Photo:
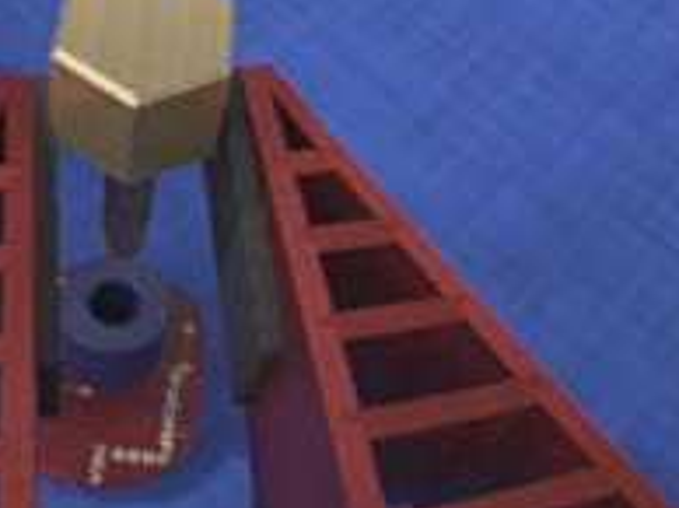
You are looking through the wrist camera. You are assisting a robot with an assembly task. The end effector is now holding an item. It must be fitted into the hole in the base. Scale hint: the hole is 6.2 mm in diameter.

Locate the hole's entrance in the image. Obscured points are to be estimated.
(115, 302)
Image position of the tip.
(122, 240)
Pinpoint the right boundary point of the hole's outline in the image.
(142, 304)
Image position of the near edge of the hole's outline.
(112, 324)
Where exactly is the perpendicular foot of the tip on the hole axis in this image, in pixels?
(123, 239)
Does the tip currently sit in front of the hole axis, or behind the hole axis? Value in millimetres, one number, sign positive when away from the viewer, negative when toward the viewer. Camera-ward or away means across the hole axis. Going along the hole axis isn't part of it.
-0.2
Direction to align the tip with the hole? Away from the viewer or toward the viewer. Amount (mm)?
away, 0.2 mm
